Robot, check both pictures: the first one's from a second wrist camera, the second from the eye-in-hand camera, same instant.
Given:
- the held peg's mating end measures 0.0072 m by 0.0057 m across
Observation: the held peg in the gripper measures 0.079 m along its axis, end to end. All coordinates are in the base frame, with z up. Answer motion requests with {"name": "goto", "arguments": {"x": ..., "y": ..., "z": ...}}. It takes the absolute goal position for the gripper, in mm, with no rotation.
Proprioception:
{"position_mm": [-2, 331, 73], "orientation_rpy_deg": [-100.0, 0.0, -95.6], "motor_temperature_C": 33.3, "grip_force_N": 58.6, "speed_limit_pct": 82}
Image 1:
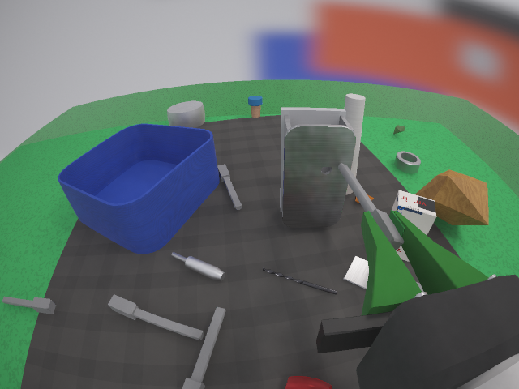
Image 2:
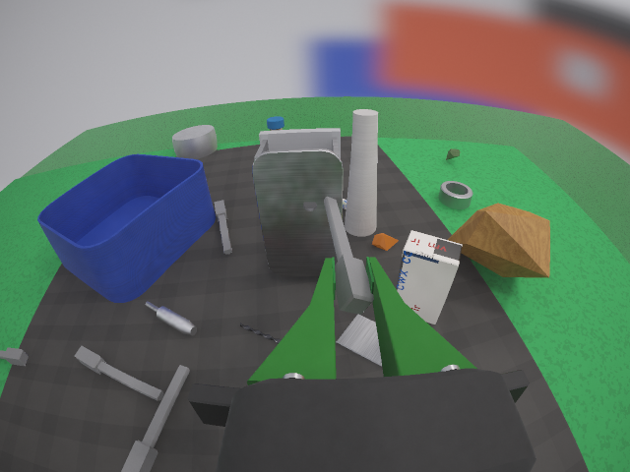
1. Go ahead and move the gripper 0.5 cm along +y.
{"name": "goto", "arguments": {"x": -2, "y": 336, "z": 73}}
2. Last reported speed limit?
82%
